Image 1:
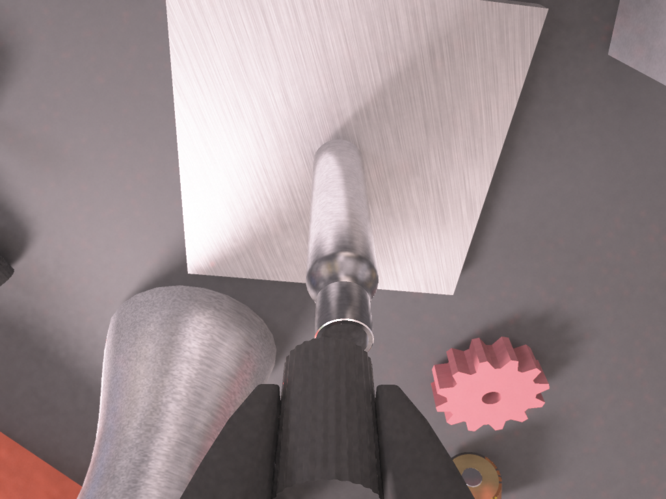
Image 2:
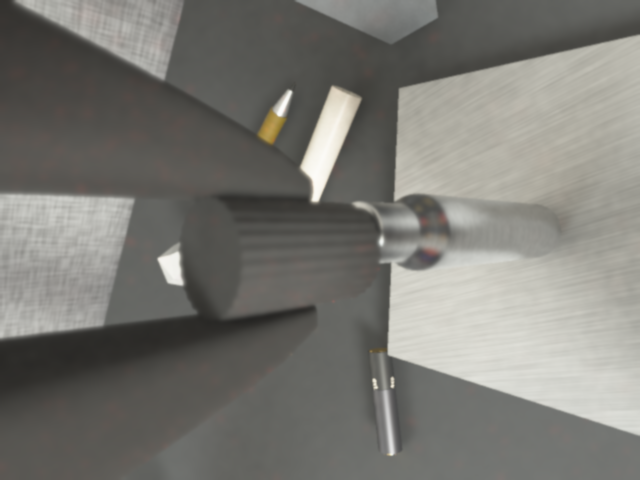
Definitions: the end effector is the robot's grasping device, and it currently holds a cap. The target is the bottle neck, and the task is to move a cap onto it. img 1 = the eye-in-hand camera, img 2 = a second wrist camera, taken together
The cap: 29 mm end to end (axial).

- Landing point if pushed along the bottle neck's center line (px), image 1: (328,346)
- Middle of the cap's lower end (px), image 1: (328,367)
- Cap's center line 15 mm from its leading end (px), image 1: (327,433)
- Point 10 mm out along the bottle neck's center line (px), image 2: (321,233)
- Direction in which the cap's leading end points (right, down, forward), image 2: [0.73, -0.02, 0.68]
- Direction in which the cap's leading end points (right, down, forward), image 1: [0.00, -0.58, 0.81]
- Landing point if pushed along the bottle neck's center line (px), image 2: (364,249)
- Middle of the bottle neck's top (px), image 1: (344,341)
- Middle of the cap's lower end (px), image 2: (343,250)
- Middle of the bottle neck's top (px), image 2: (357,233)
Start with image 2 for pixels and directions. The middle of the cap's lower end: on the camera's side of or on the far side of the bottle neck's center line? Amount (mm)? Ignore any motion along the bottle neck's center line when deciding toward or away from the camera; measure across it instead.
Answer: 1.6 mm to the camera's side
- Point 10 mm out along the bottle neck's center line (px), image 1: (345,378)
